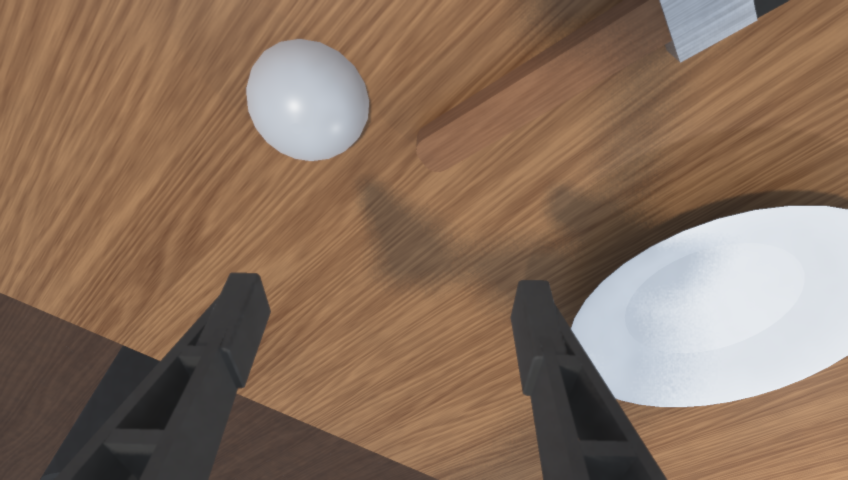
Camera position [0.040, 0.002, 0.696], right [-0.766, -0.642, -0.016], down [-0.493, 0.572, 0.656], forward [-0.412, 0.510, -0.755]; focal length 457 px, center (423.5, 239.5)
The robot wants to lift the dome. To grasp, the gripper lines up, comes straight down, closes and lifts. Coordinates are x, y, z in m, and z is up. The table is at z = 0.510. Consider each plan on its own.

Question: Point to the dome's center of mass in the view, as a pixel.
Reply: [305, 110]

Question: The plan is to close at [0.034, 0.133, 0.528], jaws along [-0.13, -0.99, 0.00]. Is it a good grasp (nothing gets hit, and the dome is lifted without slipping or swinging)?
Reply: No.

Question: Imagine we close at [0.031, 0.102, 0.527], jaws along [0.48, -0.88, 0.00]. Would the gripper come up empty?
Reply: Yes.
